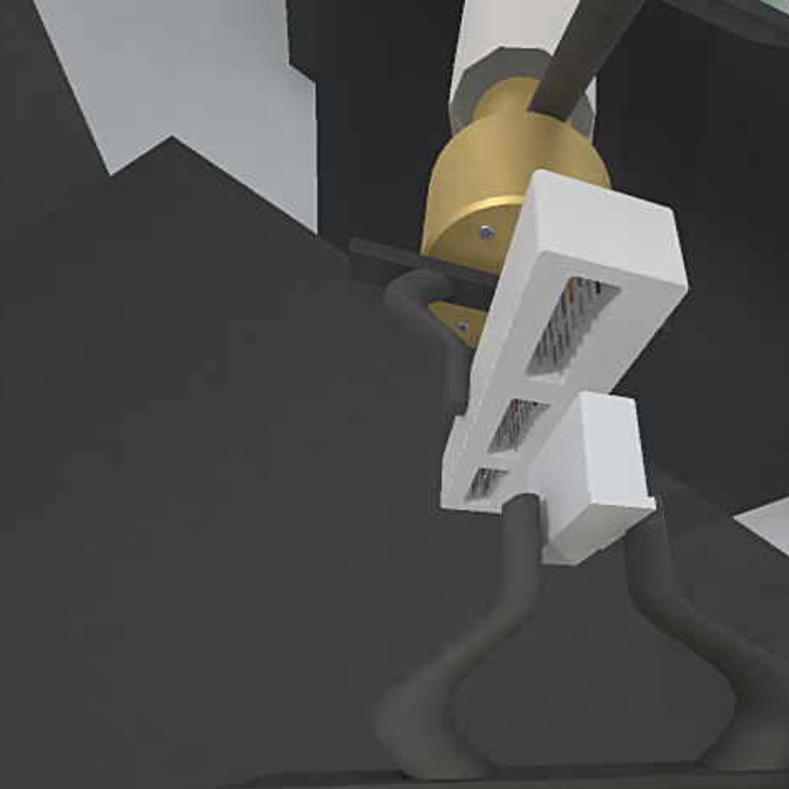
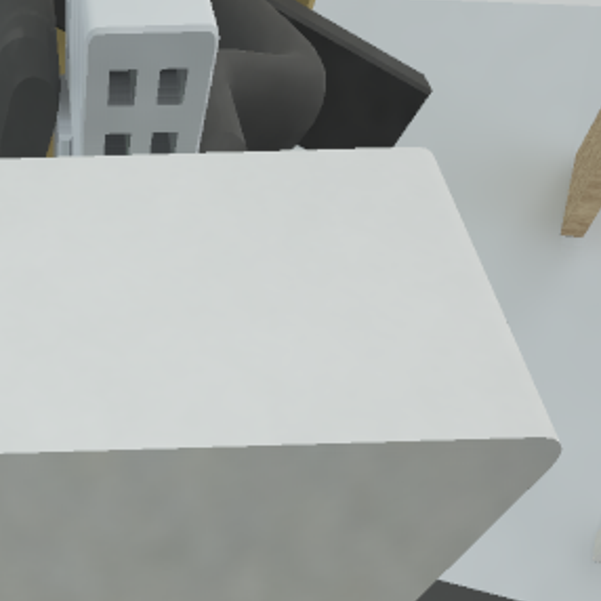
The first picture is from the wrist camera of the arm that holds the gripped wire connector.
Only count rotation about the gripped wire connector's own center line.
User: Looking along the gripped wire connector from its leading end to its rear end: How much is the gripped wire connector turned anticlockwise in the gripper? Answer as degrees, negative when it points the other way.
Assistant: 19.8

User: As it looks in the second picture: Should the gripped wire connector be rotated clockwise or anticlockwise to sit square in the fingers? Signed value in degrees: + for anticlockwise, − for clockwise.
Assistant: -19.8

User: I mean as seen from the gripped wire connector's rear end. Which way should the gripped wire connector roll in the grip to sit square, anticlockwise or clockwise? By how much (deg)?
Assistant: 19.8 deg anticlockwise
